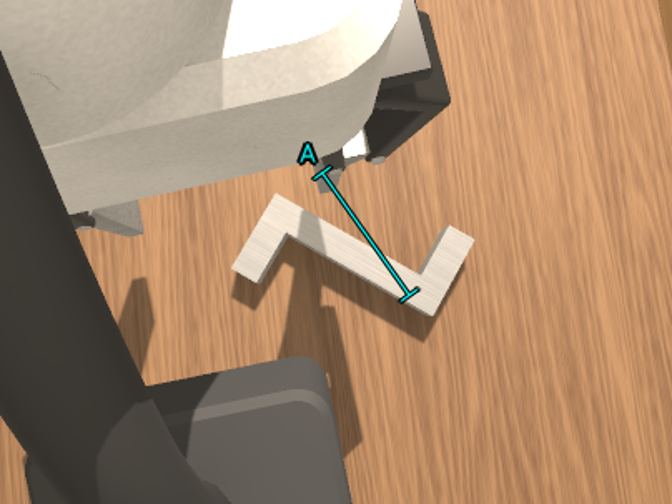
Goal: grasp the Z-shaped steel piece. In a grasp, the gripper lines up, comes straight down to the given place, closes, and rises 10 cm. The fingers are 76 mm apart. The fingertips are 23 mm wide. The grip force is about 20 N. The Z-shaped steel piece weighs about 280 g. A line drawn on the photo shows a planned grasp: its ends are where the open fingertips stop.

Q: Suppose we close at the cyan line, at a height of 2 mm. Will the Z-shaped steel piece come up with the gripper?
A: No
